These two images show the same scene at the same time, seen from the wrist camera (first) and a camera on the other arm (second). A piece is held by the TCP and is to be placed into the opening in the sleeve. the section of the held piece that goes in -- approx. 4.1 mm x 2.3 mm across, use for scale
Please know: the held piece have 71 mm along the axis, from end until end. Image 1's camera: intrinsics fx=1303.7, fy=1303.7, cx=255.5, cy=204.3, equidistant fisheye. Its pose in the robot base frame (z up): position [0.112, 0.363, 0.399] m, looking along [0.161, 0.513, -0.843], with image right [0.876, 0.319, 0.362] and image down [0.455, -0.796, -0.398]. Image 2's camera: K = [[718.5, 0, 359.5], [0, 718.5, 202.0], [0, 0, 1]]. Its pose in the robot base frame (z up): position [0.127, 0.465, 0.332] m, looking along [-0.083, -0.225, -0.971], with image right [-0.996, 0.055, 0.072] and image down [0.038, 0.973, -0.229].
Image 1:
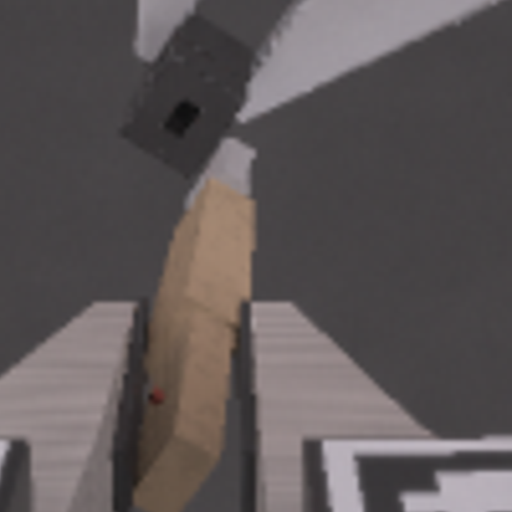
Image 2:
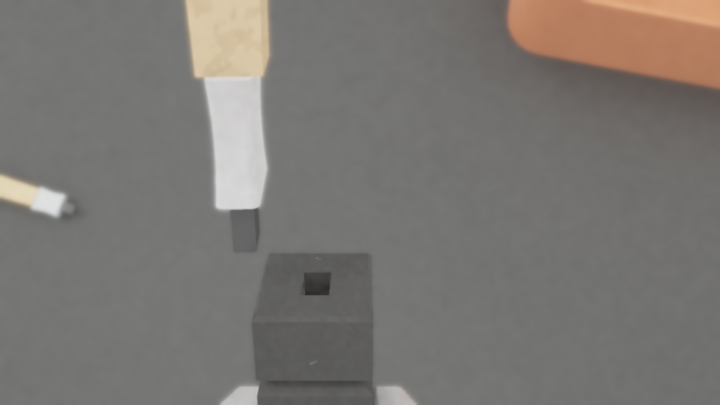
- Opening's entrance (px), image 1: (181, 118)
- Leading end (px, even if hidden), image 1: (222, 159)
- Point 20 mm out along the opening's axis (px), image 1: (167, 175)
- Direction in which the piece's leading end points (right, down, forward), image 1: [0.03, -0.39, 0.92]
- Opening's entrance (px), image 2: (316, 282)
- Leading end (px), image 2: (247, 243)
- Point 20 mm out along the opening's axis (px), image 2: (310, 92)
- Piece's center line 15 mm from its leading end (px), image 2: (236, 97)
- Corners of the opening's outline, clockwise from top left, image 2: (304, 271), (330, 271), (329, 294), (300, 294)
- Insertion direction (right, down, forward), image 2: [0.00, 0.91, 0.41]
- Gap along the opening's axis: 4 mm
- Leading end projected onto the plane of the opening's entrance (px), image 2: (250, 281)
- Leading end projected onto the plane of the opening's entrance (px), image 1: (224, 147)

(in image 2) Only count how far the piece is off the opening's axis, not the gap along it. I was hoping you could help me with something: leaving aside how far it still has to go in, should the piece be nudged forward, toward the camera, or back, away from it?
forward

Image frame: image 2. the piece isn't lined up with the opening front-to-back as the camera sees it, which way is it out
back, away from the camera

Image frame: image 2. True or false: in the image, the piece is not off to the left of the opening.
False

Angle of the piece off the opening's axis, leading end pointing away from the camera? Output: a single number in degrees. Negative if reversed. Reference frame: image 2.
0

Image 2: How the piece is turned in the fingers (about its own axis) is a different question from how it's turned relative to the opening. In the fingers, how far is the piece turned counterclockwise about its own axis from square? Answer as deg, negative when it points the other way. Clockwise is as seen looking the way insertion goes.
-31
